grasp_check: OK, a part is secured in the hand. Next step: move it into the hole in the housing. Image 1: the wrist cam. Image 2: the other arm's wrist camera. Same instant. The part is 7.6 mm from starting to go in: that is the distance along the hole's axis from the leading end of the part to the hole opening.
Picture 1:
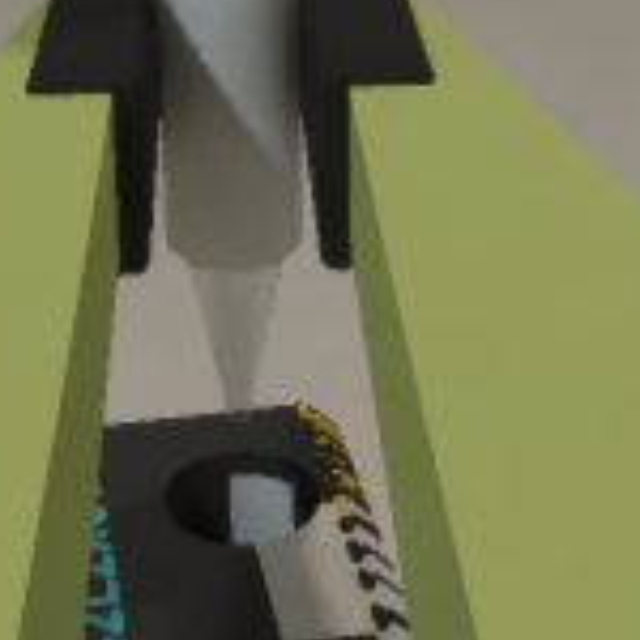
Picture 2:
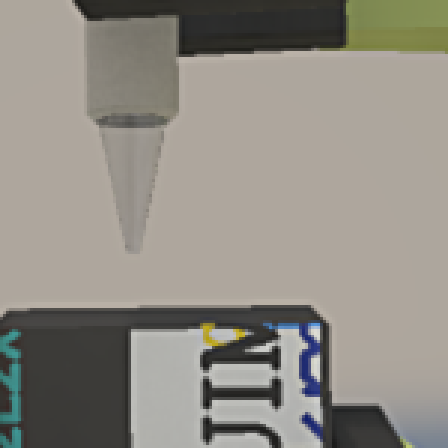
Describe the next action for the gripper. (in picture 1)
It's lined up and straight, so slide it straight in.
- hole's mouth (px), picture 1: [242, 495]
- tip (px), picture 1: [239, 417]
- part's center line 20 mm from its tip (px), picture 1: [233, 203]
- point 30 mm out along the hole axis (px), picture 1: [232, 177]
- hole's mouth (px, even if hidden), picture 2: [134, 313]
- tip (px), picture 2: [133, 251]
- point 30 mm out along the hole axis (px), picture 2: [131, 71]
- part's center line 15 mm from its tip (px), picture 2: [132, 130]
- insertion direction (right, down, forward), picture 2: [0.01, 1.00, -0.03]
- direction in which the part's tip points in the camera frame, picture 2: [0.01, 1.00, -0.03]
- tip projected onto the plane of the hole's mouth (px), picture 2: [134, 313]
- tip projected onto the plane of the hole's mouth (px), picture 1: [242, 495]
